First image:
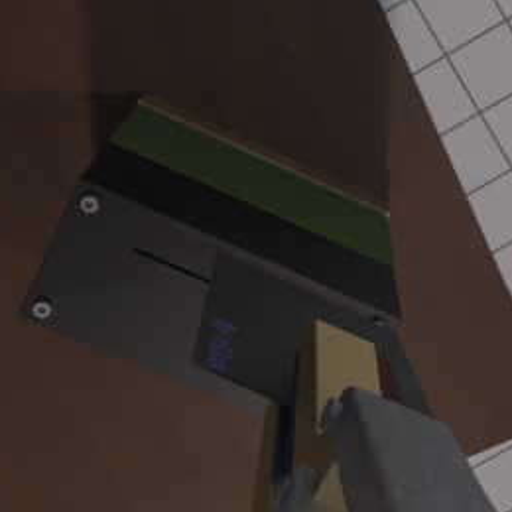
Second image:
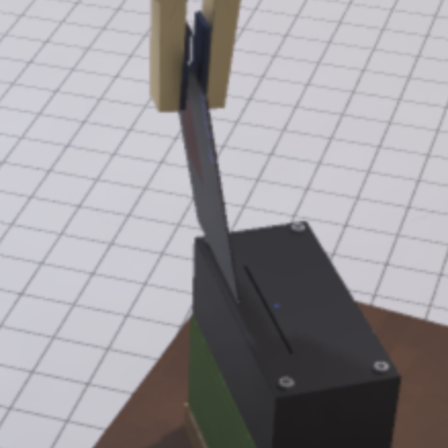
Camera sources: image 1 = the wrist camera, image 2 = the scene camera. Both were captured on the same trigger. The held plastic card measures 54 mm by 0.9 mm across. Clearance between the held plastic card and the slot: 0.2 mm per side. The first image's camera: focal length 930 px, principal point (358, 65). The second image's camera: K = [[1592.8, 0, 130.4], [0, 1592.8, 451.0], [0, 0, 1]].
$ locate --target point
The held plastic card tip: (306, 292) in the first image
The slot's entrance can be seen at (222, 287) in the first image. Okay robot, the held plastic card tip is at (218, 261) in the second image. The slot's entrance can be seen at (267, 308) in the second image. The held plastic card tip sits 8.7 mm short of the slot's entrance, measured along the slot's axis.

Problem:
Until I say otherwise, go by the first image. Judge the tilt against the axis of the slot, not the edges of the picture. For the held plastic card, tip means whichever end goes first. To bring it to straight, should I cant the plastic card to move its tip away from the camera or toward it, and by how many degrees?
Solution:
Tip toward the camera, 10°
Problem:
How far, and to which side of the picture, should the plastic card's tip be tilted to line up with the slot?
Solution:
2° to the right
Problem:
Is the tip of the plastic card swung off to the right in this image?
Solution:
No.
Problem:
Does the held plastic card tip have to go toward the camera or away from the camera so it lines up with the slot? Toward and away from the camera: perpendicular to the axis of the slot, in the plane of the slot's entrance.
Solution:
Away
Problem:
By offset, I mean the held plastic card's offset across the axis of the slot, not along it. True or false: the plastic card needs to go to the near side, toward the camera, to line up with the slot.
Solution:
False
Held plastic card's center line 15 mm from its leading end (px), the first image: (309, 308)
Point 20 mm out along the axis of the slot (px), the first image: (213, 320)
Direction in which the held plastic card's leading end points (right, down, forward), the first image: [-0.10, -0.03, 0.99]
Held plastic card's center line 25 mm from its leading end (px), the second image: (209, 205)
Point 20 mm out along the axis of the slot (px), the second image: (270, 262)
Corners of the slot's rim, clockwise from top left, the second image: (244, 267), (247, 267), (292, 351), (289, 352)
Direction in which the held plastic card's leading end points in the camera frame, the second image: [0.17, 0.70, 0.69]
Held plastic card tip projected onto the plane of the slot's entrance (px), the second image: (217, 280)
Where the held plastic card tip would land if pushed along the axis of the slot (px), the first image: (307, 278)
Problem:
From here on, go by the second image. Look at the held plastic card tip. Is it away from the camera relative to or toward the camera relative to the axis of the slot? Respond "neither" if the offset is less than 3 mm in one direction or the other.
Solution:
Away
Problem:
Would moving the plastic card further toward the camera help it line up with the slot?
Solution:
Yes
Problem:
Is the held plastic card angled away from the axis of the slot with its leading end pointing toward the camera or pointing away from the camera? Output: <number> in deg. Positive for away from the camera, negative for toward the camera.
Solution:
+4
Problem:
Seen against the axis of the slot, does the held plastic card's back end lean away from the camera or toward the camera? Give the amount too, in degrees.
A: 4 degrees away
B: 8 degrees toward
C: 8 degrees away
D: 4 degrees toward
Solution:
D
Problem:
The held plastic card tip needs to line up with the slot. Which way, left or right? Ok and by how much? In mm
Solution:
18.7 mm right
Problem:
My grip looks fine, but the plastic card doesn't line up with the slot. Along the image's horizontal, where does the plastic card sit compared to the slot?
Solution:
To the left of it.
